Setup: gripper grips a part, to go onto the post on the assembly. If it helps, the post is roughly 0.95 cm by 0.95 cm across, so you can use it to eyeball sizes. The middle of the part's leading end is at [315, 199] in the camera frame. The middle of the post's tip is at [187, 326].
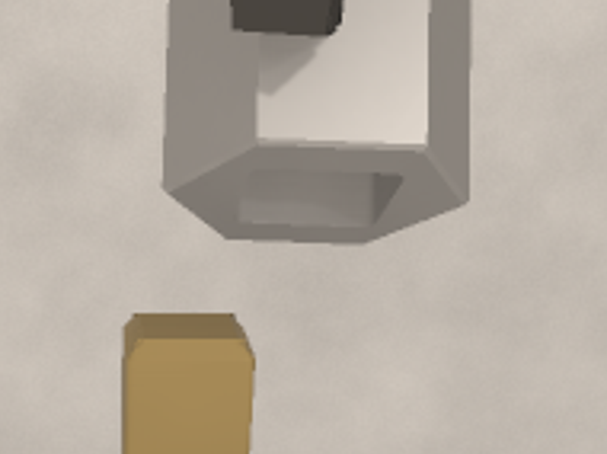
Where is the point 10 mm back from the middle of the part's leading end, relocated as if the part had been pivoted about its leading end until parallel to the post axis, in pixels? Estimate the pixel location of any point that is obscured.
[327, 41]

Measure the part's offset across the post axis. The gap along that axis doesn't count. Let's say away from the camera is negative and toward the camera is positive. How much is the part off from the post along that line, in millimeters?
+7 mm

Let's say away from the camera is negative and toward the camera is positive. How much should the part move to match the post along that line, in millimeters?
-7 mm

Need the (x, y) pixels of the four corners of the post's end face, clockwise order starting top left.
[133, 311], [233, 311], [245, 341], [137, 341]

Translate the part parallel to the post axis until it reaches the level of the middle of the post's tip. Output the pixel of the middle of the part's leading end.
[303, 356]

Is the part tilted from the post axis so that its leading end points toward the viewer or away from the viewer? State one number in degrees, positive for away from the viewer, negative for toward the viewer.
-32

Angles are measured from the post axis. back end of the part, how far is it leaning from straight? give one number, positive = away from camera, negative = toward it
+32°

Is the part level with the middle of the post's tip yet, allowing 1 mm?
No

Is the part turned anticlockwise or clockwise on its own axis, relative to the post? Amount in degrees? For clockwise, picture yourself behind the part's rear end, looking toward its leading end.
1° clockwise
